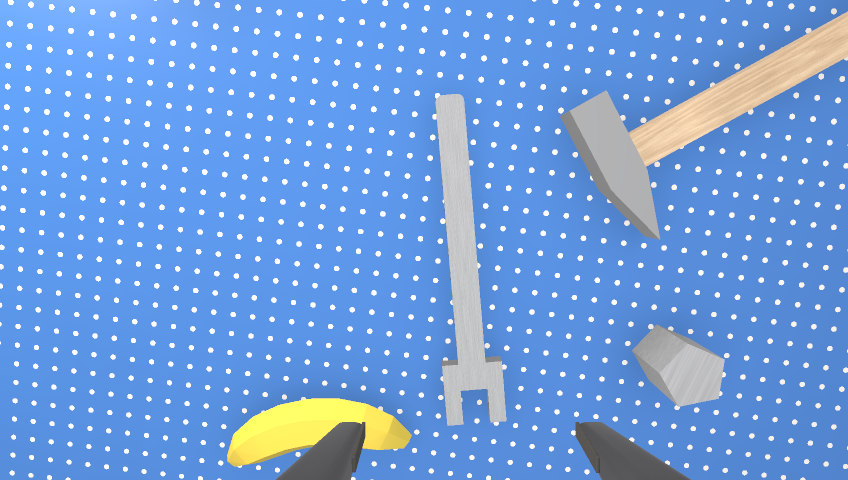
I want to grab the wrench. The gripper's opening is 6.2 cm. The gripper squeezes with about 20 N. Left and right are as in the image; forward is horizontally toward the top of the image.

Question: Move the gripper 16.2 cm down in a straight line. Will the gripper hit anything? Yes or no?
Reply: No
